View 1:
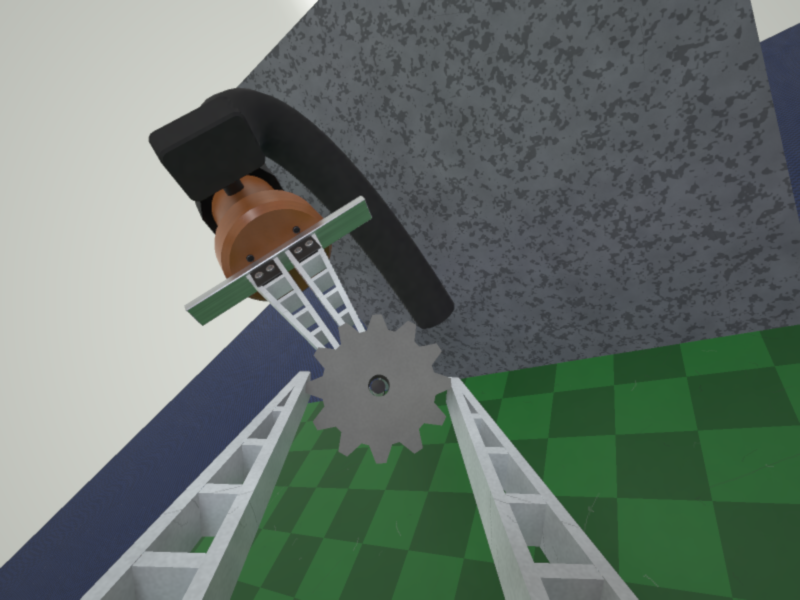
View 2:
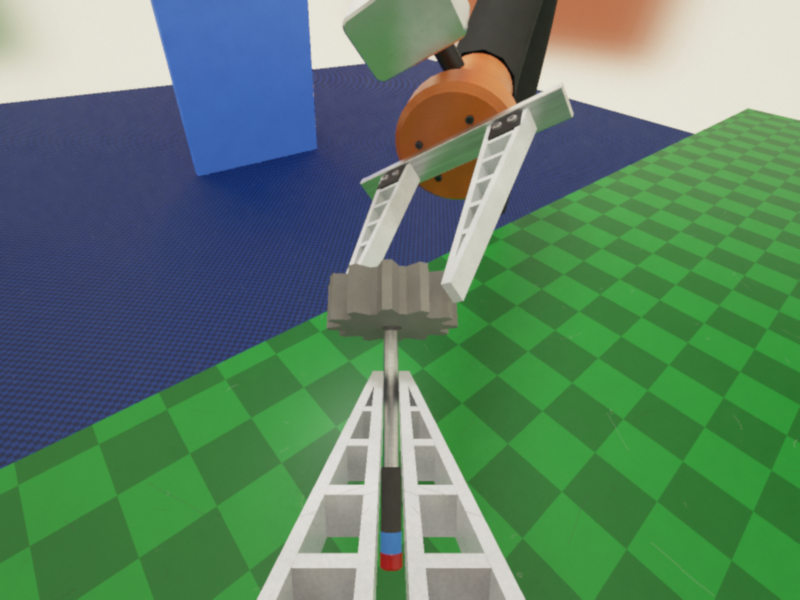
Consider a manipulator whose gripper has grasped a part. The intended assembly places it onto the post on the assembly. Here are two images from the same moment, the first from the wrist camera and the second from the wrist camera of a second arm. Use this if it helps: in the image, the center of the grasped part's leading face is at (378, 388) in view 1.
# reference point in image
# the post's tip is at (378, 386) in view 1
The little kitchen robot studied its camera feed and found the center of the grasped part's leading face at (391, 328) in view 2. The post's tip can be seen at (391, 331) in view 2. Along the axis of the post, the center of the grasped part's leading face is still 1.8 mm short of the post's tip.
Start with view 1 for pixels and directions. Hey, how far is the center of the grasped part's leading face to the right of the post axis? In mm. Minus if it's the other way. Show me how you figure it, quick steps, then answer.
Leading end at (378, 388), post at (378, 386)
Gap along the axis ≈ 1.8 mm
Pushed straight on, it lands at (378, 388)
Its miss has a component of 0.5 px to the right
Scale that way ≈ 2.49 px/mm
Offset = 0.5 / 2.49 = 0.2 mm
=> 0.2
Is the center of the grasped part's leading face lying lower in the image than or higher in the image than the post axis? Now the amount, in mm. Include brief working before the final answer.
Leading end at (378, 388), post at (378, 386)
Gap along the axis ≈ 1.8 mm
Pushed straight on, it lands at (378, 388)
Its miss has a component of 2.0 px toward the bottom of the picture
Scale that way ≈ 2.54 px/mm
Offset = 2.0 / 2.54 = 0.8 mm
=> 0.8 mm lower
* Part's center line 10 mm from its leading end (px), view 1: (378, 386)
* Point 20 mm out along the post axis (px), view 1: (378, 383)
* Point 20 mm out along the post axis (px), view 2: (391, 284)
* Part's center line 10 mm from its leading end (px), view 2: (391, 303)
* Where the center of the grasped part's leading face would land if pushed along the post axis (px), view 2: (391, 332)
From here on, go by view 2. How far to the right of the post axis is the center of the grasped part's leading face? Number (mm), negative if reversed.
0.3
